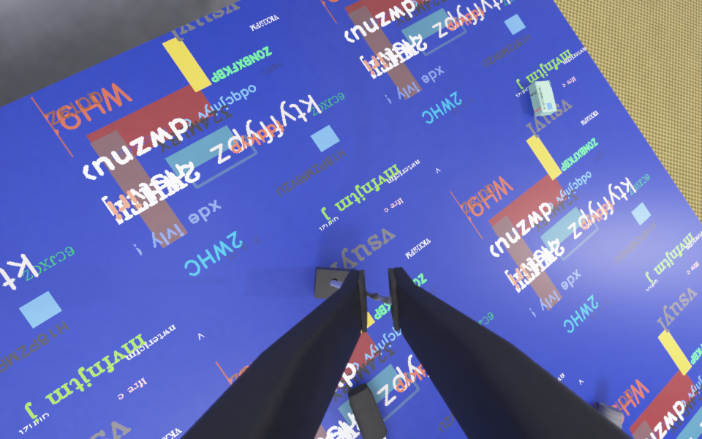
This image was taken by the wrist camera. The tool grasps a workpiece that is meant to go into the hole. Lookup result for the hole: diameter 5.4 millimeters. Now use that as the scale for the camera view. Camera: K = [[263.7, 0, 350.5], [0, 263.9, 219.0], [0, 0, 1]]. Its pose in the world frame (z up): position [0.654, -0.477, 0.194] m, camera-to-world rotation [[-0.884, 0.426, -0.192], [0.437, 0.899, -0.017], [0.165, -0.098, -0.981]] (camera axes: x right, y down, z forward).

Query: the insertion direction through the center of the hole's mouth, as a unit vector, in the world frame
[0.00, 0.00, -1.00]
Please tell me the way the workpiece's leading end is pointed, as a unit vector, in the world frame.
[0.29, -0.15, -0.94]
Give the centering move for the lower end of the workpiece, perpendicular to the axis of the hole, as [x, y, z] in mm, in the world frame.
[-1.3, 2.2, 0.0]
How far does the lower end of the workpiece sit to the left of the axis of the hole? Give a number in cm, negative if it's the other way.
+0.2
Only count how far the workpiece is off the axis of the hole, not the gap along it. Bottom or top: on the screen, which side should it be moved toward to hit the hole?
bottom
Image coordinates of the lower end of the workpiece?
[332, 282]
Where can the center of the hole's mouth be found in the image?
[334, 282]
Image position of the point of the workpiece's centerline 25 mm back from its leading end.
[353, 289]
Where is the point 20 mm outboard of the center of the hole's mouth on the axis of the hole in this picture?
[338, 287]
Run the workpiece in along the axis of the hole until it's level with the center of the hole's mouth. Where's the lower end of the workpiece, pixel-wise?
[331, 280]
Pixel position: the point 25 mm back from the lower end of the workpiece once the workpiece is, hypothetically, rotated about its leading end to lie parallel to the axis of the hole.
[337, 289]
